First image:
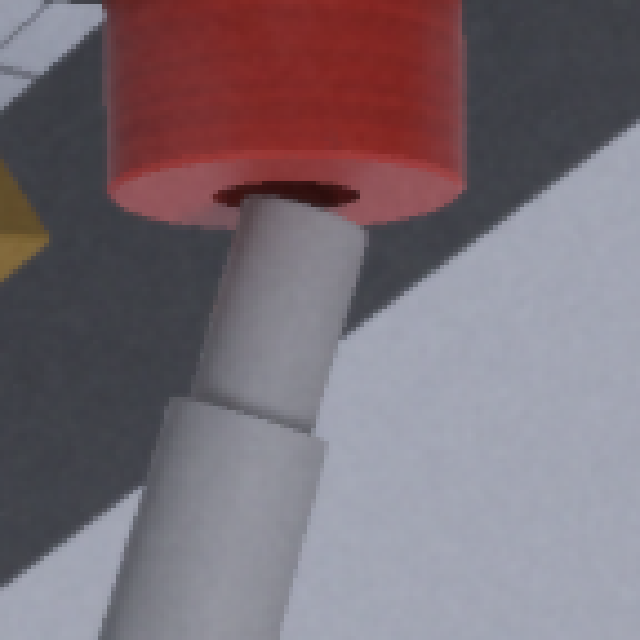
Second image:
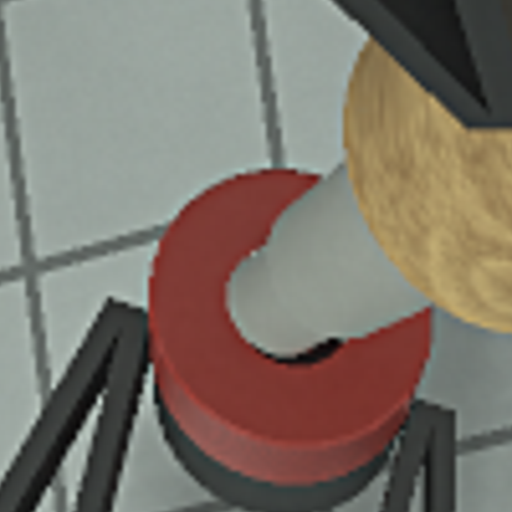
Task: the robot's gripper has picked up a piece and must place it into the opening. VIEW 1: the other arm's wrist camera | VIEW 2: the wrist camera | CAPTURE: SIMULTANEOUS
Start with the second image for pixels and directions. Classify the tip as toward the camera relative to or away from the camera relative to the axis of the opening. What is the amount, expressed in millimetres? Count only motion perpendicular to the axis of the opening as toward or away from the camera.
Toward, 0.4 mm
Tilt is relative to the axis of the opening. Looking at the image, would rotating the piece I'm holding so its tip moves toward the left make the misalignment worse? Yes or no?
Yes
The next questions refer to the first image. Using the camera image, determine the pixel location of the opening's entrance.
(286, 196)
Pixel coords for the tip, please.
(307, 215)
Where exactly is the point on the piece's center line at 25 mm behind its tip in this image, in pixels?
(204, 582)
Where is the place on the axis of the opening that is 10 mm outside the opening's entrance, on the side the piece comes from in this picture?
(288, 351)
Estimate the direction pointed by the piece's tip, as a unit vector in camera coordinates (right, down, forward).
[0.27, -0.95, -0.13]
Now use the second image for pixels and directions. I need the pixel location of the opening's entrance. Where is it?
(293, 307)
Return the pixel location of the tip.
(276, 304)
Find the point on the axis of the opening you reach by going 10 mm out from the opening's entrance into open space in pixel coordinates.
(299, 272)
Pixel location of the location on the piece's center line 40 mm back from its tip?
(470, 182)
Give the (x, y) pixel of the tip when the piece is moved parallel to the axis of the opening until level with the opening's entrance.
(275, 309)
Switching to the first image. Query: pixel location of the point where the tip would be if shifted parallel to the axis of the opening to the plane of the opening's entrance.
(306, 194)
